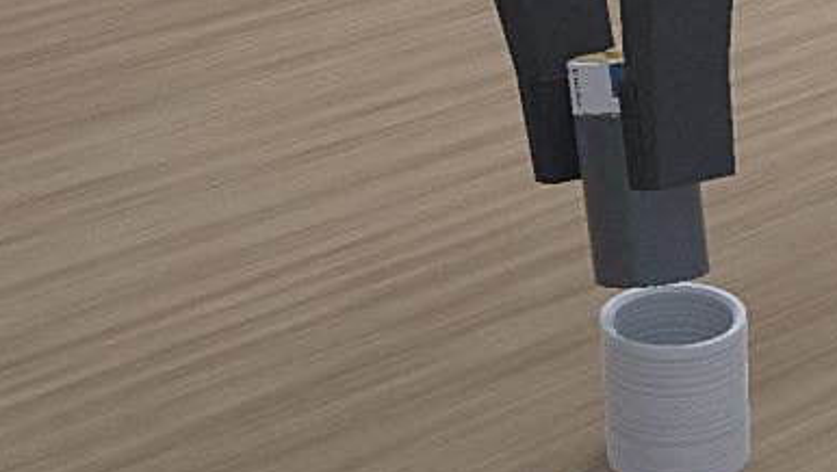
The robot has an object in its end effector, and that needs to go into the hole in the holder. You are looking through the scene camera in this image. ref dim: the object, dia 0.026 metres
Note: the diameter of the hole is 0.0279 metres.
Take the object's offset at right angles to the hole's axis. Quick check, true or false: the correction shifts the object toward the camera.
False
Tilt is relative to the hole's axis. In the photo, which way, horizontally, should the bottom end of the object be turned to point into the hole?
Left
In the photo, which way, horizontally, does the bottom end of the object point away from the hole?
Right
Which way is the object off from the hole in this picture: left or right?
left
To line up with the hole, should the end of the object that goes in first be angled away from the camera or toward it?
away
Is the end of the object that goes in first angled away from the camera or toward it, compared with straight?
toward
